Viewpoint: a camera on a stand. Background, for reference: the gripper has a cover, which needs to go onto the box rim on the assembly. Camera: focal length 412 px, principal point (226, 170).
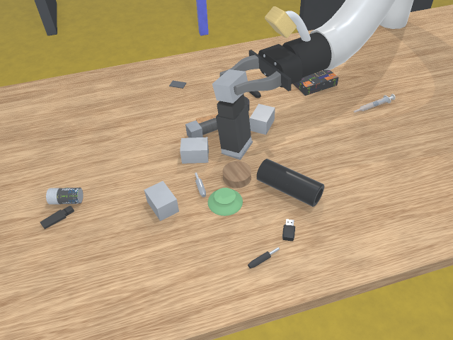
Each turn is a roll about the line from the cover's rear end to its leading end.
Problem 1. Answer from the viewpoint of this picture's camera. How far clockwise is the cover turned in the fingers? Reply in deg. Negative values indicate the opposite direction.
-28

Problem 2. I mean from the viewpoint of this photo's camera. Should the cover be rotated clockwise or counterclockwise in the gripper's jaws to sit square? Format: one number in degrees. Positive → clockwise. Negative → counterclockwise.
+28

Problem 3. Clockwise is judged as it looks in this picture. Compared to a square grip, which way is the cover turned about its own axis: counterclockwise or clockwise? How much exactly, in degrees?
28° counterclockwise
